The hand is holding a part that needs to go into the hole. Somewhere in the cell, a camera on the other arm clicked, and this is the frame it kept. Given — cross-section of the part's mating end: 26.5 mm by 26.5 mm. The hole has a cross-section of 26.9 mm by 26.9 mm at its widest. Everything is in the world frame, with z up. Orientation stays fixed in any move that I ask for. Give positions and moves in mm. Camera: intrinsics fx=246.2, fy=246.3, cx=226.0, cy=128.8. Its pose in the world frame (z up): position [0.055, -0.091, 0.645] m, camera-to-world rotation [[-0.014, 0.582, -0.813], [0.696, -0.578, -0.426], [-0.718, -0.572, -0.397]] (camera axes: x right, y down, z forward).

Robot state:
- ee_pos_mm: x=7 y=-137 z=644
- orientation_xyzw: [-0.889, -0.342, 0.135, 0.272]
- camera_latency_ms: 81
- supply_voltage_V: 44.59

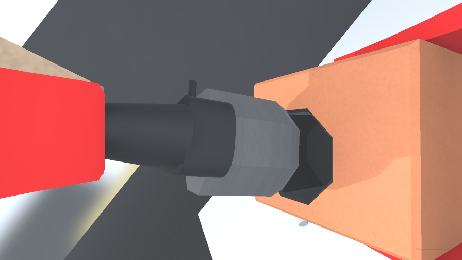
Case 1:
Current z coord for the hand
644

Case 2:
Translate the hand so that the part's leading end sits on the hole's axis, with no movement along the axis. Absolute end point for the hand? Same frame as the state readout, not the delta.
x=8 y=-138 z=643
